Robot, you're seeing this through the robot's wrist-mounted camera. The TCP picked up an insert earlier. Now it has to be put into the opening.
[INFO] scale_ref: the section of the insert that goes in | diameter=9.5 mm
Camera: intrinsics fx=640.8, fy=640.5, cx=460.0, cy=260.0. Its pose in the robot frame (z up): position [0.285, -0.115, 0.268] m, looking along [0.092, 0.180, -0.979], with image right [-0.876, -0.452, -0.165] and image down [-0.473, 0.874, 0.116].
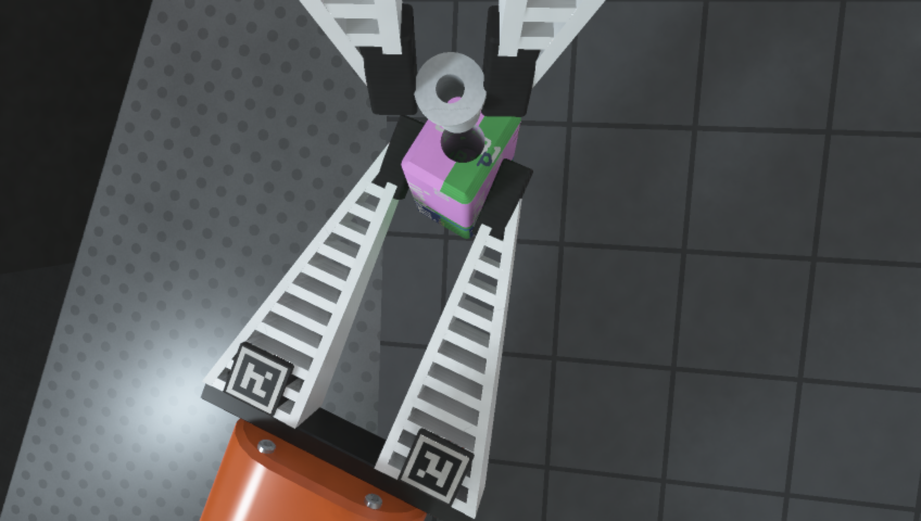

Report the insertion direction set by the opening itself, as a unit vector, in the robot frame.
[0.00, 0.30, -0.95]
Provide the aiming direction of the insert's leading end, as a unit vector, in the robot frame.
[0.05, 0.12, -0.99]
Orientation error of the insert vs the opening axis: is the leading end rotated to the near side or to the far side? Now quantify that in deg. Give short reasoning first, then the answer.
Leading end at [457, 109]
10 mm back along its center line: [453, 99]
If it were straight, that would be at [456, 89]
The difference has a component of 9.3 px to the near side
At about 4.97 px/mm, that's 9.3 / 4.97 = 1.9 mm
Its back end leans asin(1.9 / 10) = 11° that way, so its leading end points to the far side
Answer: far side, 11°
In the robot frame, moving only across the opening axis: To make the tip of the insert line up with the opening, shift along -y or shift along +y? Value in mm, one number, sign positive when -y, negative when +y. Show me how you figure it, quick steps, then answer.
Move right ≈ 0.7 mm, along [-0.85, -0.50, -0.16]
Move to the far side ≈ 3.2 mm, along [0.53, -0.81, -0.26]
y: 0.7 × -0.5 + 3.2 × -0.81 = -2.9 mm
Answer: 2.9
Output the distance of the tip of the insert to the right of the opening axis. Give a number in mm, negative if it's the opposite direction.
-0.7
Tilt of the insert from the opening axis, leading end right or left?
right
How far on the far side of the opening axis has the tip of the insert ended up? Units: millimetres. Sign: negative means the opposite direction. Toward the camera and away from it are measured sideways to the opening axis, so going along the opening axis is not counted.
-3.2
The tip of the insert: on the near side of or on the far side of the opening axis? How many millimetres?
near side, 3.2 mm
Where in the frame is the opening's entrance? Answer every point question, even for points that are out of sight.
[462, 141]
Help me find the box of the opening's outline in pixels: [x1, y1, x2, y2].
[440, 120, 484, 162]
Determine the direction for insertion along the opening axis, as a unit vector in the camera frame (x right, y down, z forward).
[0.02, 0.15, 0.99]
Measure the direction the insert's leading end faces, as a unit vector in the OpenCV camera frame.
[0.07, -0.04, 1.00]
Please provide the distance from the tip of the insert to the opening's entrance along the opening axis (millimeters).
28.6 mm
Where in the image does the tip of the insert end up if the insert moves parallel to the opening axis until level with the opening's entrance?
[460, 154]
